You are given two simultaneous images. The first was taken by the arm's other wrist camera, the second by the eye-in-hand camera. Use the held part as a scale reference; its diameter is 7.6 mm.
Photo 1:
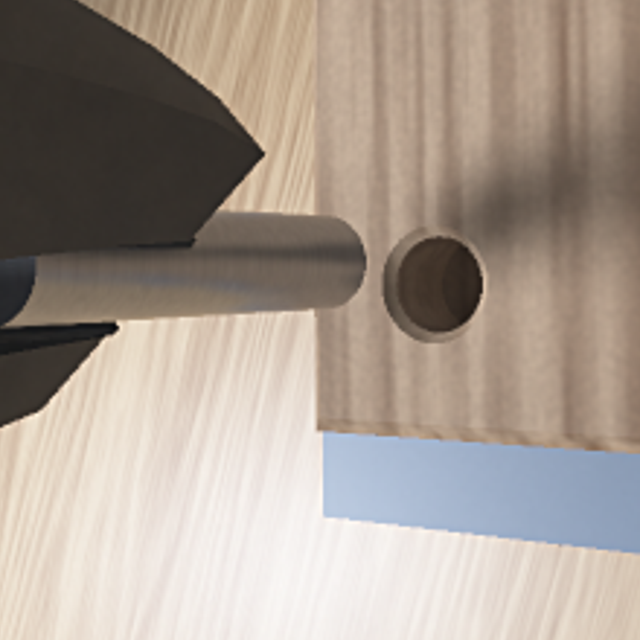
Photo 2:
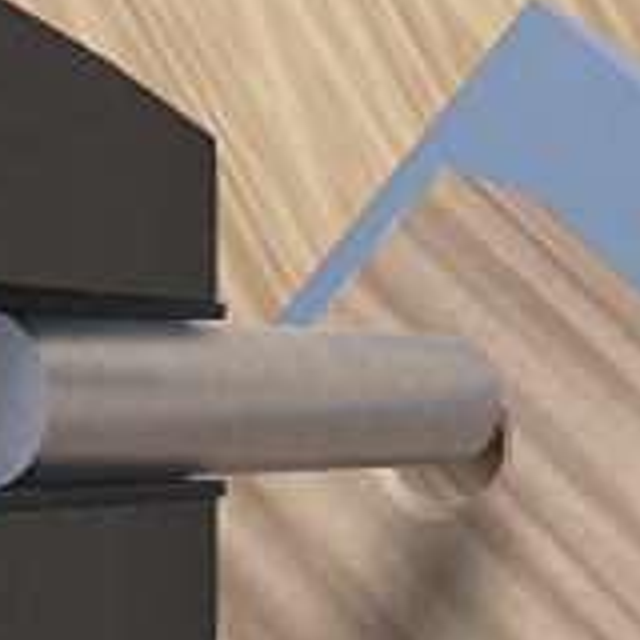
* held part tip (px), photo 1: x=324, y=262
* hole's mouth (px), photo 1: x=433, y=284
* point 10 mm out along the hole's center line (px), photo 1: x=368, y=283
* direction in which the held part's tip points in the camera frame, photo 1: [0.59, 0.00, 0.81]
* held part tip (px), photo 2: x=443, y=399
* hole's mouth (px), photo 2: x=439, y=443
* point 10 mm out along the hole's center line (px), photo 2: x=367, y=438
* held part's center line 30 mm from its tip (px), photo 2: x=123, y=399
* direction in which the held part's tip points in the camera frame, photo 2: [0.59, 0.00, 0.81]
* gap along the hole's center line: 9 mm
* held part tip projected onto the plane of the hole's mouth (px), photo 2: x=505, y=406
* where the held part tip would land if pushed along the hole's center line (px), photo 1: x=383, y=264

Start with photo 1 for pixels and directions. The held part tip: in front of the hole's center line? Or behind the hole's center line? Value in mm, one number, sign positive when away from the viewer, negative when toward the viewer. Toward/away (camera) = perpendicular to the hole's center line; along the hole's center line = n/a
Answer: 5

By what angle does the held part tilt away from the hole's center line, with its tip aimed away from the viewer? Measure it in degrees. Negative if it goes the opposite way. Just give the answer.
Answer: 4.7

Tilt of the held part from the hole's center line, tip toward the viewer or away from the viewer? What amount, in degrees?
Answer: away, 4.7°

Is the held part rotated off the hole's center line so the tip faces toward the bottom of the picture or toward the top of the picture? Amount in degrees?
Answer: up, 1.0°

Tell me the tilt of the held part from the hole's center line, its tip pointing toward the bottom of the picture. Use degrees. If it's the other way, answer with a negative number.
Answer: -1.0

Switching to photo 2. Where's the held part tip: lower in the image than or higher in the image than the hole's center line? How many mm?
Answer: higher, 3 mm

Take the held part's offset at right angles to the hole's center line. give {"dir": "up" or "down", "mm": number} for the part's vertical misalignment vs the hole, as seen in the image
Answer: {"dir": "up", "mm": 3}

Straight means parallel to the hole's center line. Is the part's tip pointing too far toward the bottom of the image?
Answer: No

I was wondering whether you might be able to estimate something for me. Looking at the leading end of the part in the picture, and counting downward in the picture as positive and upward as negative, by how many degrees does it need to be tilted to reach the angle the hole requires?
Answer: +3.0°
